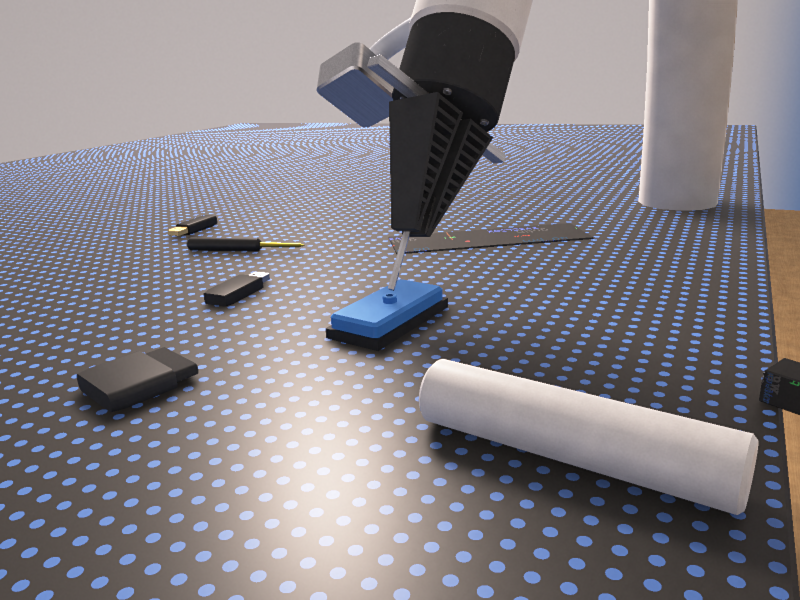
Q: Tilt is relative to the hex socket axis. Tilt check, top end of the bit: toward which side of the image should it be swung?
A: Left
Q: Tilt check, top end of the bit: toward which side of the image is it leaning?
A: Right
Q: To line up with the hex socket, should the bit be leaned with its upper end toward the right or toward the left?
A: Its upper end should be leaned toward the left.
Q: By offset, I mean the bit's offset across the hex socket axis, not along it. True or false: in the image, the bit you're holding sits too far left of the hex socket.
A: False
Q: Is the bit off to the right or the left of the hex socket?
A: It's off to the right.
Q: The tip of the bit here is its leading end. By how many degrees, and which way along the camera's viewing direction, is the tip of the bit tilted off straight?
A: 29° toward the camera
